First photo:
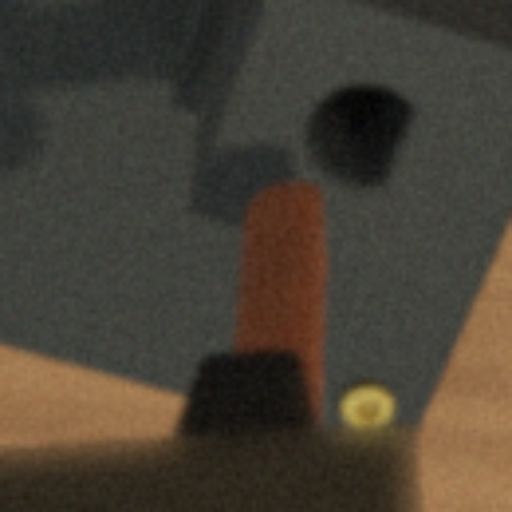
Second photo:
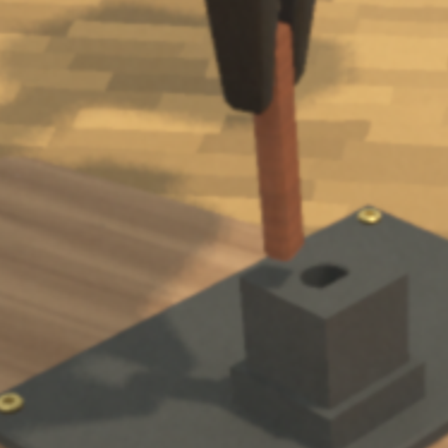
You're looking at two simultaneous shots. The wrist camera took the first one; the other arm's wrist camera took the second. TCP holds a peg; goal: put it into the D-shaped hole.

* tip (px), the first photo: (294, 225)
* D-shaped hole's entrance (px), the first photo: (364, 138)
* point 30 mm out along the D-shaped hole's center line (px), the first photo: (363, 382)
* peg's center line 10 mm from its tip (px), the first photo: (290, 306)
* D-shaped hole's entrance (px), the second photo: (324, 274)
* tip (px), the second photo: (285, 249)
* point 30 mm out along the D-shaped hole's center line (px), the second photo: (316, 104)
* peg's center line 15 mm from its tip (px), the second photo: (279, 165)
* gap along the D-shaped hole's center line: 5.6 mm
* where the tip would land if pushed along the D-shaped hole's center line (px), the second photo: (287, 279)
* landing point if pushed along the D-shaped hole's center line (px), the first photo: (296, 184)
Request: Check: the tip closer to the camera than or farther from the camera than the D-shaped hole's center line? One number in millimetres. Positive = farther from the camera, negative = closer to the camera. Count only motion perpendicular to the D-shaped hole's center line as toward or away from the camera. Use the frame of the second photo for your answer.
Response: -1.2
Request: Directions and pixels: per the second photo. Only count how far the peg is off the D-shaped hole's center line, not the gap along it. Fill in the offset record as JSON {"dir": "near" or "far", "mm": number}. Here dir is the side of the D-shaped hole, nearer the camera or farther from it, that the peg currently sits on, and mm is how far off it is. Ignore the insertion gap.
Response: {"dir": "near", "mm": 1.2}
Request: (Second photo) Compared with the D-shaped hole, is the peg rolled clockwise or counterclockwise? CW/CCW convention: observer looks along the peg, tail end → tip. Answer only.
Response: counterclockwise
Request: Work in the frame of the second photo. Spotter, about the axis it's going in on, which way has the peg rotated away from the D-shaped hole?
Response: Counterclockwise
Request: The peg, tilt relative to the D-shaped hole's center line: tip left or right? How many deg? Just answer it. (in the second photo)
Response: 1° right
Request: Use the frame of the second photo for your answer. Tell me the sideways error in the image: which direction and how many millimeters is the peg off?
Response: Left, 6.1 mm
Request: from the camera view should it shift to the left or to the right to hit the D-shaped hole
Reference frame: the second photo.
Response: to the right
